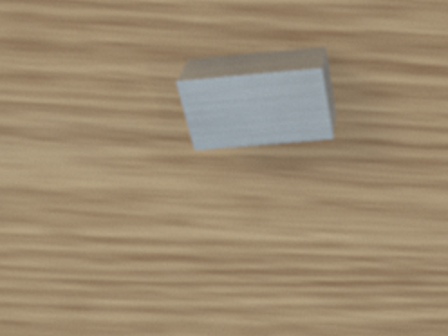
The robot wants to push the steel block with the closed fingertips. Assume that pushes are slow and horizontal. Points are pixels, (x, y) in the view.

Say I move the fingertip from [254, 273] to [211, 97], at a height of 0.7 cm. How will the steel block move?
It slides, and turns clockwise by about 30° (seen from above).
